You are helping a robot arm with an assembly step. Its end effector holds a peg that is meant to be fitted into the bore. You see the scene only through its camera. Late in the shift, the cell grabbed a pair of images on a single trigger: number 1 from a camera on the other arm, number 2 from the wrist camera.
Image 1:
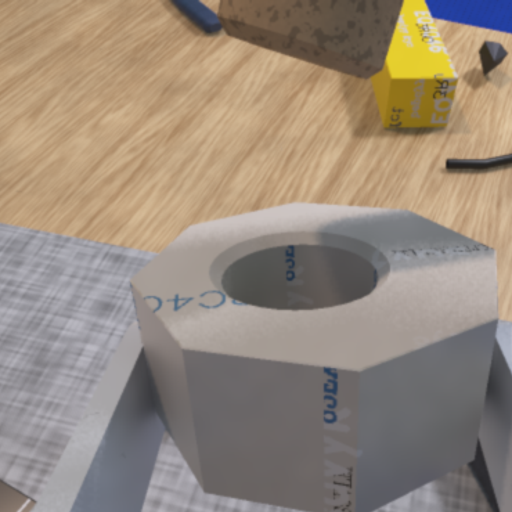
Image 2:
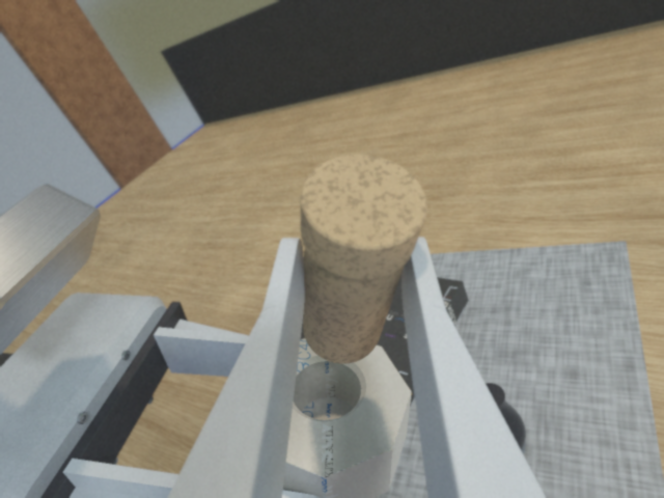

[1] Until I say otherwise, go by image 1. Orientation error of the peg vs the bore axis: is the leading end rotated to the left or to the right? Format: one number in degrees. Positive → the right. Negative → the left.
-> -18

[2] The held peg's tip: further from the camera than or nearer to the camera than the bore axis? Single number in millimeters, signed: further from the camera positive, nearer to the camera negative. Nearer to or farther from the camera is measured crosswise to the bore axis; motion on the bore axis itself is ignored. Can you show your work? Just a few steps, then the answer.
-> Image 1: leading end at [297, 57], bore at [299, 265]
Image 2: leading end at [341, 329], bore at [326, 385]
Let g be the gap along the axis, d the offset away from image 1's camera, and s the offset to the right in image 1
s ≈ 0.7 mm
In image 1 it looks 33.2 mm out along the axis: 0.9 g + 0.43 d = 33.2
In image 2 it looks 6.8 mm across the axis (right is positive): 0.98 d - 0.2 s = 6.8
Solving: g = 33.5 mm, d = 7.1 mm
Answer: 7.1

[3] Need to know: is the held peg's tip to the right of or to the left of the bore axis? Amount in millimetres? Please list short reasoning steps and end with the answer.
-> Leading end at [297, 57], bore at [299, 265]
Gap along the axis ≈ 33.5 mm
Pushed straight in, it lands at [302, 249]
Its miss has a component of 3.6 px to the right
Scale that way ≈ 5.39 px/mm
Offset = 3.6 / 5.39 = 0.7 mm
Answer: Right, 0.7 mm

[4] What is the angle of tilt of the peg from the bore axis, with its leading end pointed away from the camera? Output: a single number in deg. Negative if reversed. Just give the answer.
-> -8

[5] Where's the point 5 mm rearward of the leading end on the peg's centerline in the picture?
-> [306, 24]

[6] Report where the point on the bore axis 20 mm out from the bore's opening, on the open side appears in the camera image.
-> [296, 154]

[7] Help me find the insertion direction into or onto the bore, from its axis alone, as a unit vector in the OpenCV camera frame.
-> [0.02, 0.85, 0.53]

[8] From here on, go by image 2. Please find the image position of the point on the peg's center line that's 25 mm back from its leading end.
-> [347, 293]

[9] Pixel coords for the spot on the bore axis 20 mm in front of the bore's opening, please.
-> [323, 351]

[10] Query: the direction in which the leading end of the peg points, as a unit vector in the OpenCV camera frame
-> [-0.06, 0.59, 0.81]

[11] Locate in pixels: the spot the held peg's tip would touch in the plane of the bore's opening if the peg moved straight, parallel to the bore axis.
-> [343, 388]

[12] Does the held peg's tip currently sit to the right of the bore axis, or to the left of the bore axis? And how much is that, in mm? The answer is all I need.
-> Right, 6.8 mm
